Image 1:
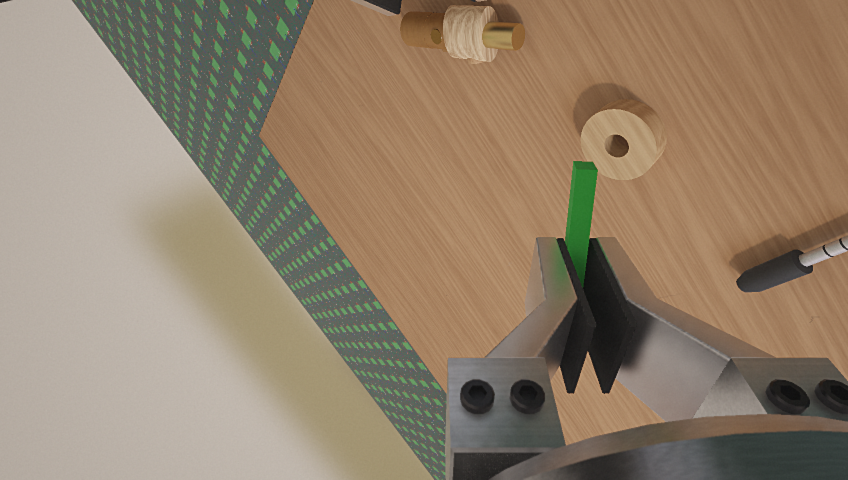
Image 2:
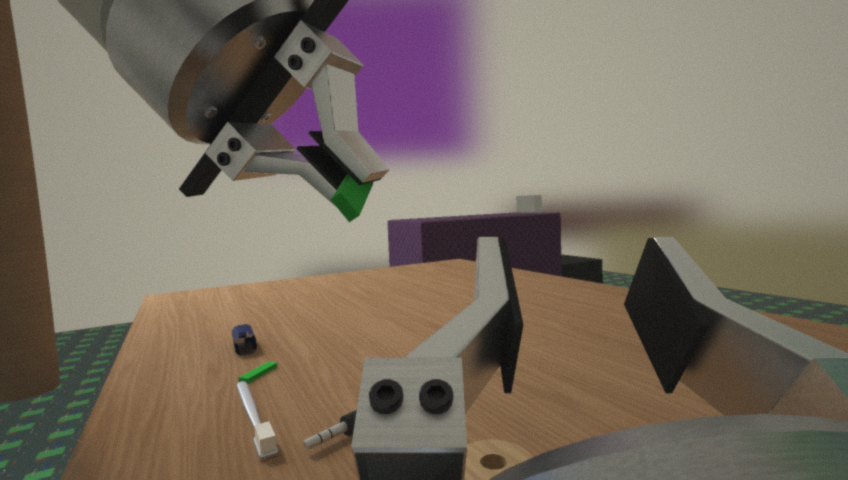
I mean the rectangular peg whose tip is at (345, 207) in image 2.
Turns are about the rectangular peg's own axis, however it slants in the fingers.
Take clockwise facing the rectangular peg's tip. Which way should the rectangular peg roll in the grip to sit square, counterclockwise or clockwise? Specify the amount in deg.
13° counterclockwise
